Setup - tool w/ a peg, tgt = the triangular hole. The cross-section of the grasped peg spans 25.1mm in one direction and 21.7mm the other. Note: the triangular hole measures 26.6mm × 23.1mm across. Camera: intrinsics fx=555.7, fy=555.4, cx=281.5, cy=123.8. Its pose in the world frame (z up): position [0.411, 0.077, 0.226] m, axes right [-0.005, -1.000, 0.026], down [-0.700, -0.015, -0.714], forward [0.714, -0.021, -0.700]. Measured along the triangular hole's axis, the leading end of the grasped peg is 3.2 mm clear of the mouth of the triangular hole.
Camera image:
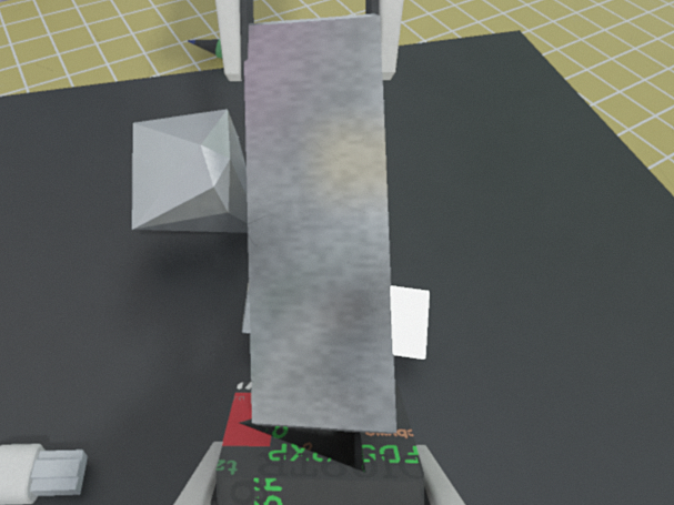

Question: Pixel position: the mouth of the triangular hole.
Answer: (318, 423)

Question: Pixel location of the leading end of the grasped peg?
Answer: (327, 412)

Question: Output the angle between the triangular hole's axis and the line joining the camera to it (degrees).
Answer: 58°

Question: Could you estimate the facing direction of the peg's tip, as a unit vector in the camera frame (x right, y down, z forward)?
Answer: [0.03, 1.00, -0.07]

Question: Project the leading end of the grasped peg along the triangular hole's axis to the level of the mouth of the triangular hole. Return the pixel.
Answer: (327, 428)

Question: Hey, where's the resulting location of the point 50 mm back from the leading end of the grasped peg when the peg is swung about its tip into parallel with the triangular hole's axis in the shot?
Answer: (323, 144)

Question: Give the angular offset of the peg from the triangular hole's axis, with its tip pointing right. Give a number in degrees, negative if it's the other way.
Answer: 1

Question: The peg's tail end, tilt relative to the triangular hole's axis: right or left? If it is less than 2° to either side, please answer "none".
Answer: none

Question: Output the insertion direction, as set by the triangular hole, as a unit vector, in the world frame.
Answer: [-0.66, -0.04, -0.75]

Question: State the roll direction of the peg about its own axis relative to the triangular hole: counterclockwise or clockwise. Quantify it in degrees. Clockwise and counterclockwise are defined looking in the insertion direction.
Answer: counterclockwise, 22°

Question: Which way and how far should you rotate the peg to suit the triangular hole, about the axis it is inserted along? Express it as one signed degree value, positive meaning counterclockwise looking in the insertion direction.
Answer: -22°

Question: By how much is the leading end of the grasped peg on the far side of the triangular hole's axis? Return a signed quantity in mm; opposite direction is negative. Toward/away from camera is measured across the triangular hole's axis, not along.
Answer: -1.5

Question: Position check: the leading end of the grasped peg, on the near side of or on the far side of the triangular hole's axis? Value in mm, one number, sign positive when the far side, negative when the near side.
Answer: -1.5

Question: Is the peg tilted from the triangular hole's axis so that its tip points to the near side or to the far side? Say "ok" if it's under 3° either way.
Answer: near side

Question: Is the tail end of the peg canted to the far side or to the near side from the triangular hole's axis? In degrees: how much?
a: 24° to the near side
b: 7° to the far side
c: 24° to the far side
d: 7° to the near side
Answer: b

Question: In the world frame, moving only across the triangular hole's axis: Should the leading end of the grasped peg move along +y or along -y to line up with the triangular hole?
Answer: +y
